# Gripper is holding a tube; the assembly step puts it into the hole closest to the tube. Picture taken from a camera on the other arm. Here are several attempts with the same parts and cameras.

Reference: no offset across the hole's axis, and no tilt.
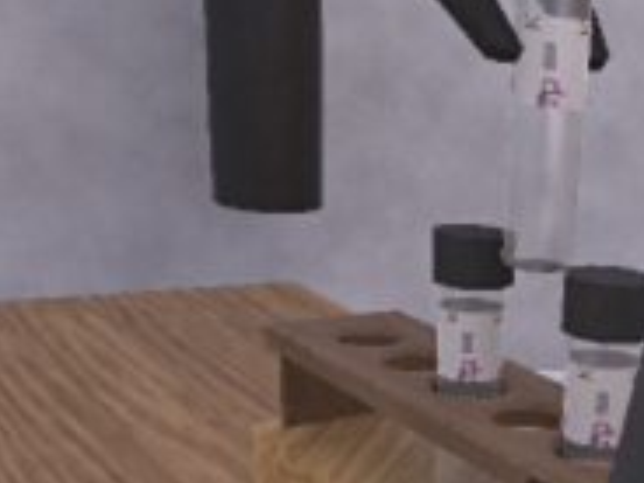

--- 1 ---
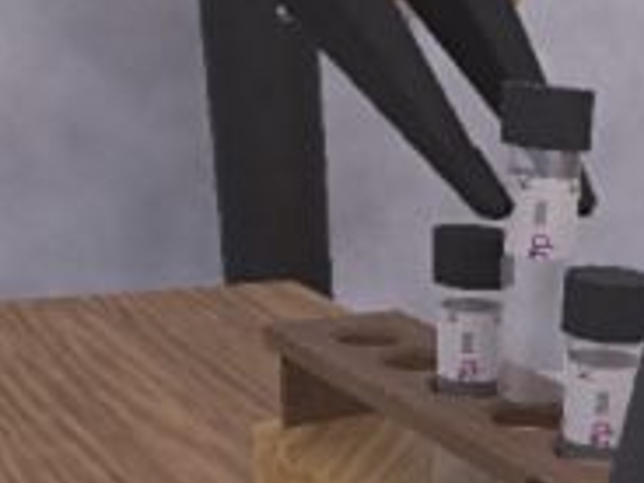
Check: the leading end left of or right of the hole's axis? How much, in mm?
right, 0.1 mm
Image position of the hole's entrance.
(528, 414)

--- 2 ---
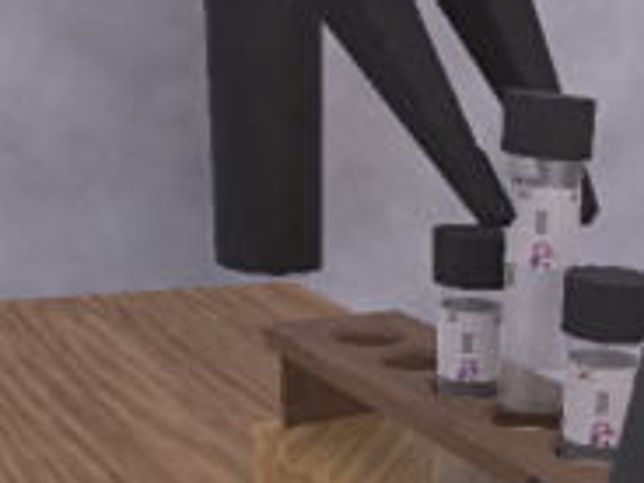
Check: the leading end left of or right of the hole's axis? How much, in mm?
right, 0.6 mm
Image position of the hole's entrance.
(528, 414)

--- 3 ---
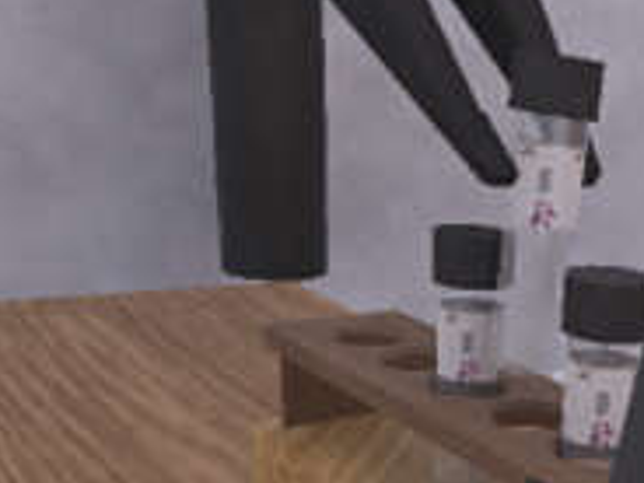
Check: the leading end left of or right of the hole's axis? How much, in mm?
left, 1.8 mm
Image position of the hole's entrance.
(528, 414)

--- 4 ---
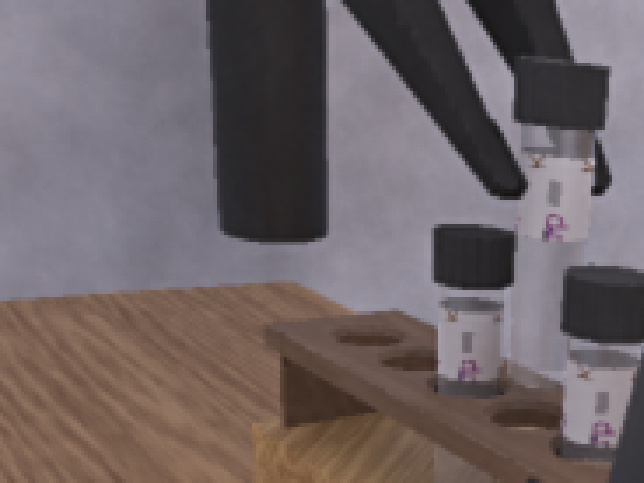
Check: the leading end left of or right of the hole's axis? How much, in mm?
right, 2.9 mm
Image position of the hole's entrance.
(528, 414)

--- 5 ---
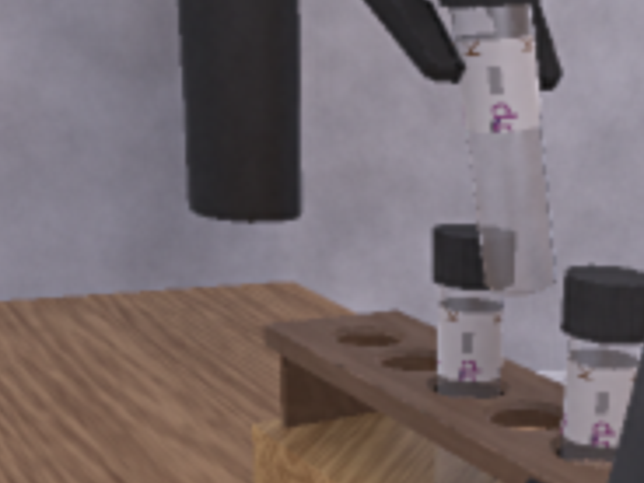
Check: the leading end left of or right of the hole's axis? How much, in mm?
left, 3.4 mm
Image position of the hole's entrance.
(528, 414)

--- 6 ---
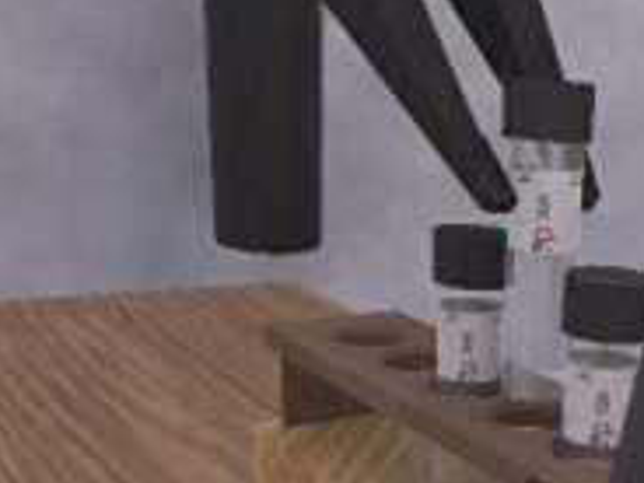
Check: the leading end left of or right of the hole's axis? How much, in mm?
right, 1.4 mm
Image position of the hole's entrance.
(528, 414)
